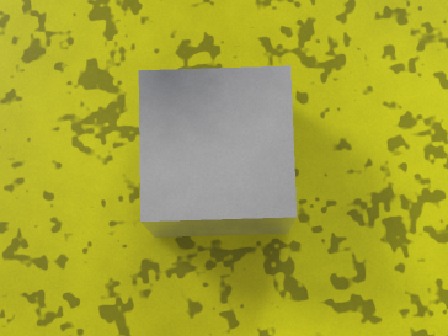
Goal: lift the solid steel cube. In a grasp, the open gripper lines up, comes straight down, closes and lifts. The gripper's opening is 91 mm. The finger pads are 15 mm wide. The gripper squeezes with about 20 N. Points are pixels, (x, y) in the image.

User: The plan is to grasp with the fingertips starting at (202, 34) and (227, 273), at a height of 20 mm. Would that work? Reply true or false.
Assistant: true
